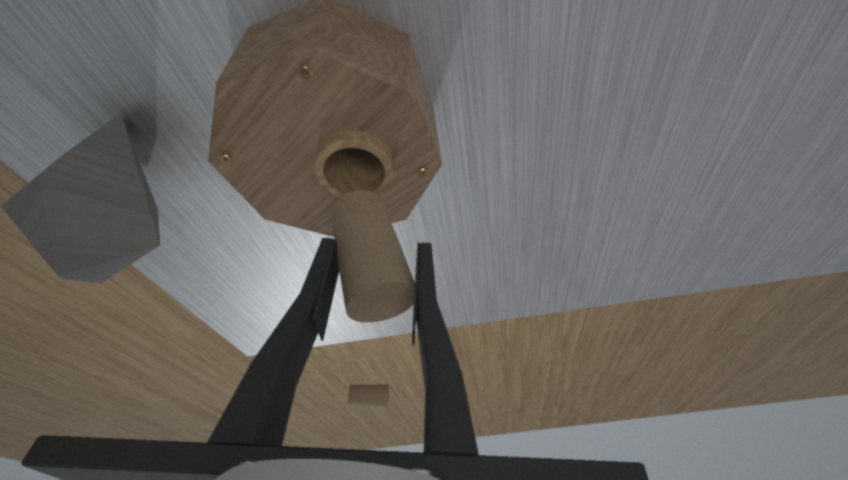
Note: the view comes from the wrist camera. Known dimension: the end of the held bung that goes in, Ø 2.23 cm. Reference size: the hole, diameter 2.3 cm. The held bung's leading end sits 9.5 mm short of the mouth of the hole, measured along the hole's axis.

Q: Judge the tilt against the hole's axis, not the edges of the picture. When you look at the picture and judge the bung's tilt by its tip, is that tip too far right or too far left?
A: The tip is too far left.

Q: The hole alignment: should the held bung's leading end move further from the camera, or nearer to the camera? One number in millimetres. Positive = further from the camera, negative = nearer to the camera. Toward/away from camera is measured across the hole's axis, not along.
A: -9.7

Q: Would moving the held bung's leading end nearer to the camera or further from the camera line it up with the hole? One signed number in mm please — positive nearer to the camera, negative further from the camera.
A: 9.7
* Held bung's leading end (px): [357, 209]
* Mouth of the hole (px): [354, 173]
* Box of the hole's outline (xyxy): [323, 147, 384, 195]
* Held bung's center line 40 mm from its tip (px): [381, 298]
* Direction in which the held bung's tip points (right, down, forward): [-0.29, -0.76, 0.58]
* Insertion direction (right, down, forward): [-0.06, -0.76, 0.65]
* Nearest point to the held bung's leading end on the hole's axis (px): [353, 189]
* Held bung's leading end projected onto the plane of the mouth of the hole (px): [358, 192]
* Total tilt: 14°
